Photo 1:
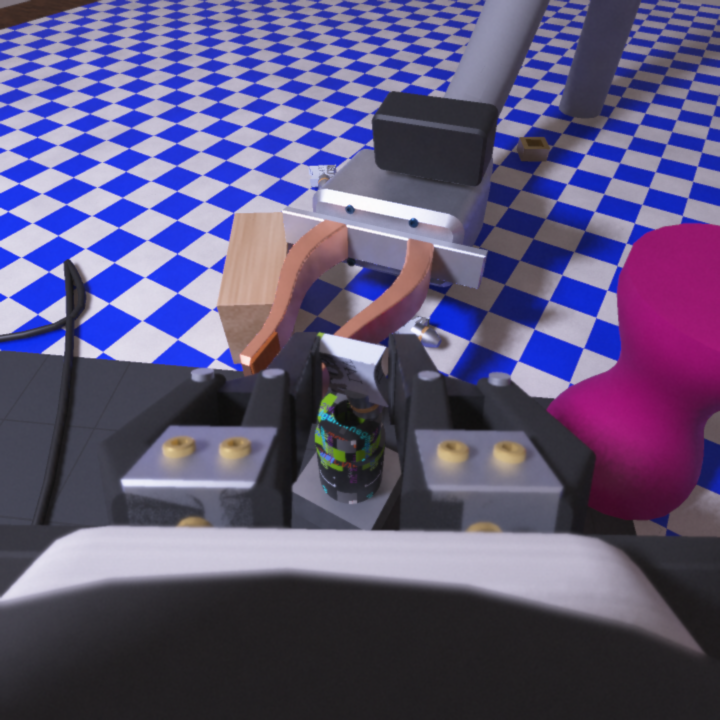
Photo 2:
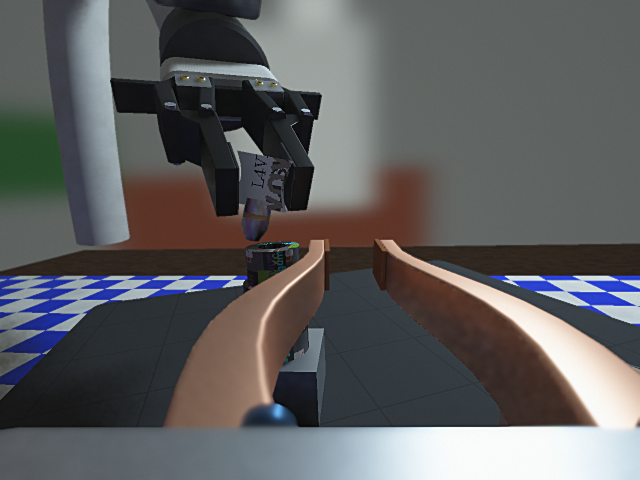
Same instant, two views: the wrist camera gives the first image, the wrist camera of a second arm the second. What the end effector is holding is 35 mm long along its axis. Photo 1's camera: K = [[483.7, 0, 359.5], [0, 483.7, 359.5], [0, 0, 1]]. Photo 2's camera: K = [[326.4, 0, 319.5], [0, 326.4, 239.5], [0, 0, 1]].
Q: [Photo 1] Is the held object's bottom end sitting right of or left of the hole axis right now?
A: right
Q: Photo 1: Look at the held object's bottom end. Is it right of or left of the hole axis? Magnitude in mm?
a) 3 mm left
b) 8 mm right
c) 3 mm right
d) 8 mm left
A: b
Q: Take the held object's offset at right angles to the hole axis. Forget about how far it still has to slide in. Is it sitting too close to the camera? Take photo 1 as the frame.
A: Yes
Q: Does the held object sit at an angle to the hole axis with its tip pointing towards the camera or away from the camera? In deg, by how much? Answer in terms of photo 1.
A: towards, 1 degree
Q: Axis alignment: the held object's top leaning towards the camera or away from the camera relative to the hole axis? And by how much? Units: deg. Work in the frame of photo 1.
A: away, 1 degree
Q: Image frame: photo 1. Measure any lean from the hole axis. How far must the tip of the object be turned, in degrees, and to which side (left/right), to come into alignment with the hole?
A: 14 degrees, left
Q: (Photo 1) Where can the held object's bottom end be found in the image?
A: [372, 414]
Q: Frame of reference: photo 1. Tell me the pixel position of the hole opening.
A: [349, 412]
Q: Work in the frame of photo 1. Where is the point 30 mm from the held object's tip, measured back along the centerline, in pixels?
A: [349, 358]
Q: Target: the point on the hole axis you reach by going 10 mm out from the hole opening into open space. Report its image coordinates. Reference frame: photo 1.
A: [349, 396]
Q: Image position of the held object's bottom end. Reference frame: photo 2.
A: [252, 240]
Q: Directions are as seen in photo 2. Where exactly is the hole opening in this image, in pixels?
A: [272, 246]
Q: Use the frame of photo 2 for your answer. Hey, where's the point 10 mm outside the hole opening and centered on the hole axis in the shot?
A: [270, 222]
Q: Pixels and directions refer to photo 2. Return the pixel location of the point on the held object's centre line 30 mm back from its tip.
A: [265, 168]
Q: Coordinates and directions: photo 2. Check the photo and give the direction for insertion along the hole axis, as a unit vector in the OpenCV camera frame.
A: [0.04, 0.98, 0.18]
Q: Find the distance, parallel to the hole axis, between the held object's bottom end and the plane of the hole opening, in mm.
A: 3 mm
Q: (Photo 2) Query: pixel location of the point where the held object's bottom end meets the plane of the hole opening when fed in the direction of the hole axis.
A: [252, 247]
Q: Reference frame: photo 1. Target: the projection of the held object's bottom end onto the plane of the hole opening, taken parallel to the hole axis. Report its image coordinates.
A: [371, 419]
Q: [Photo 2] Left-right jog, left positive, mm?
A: -8 mm
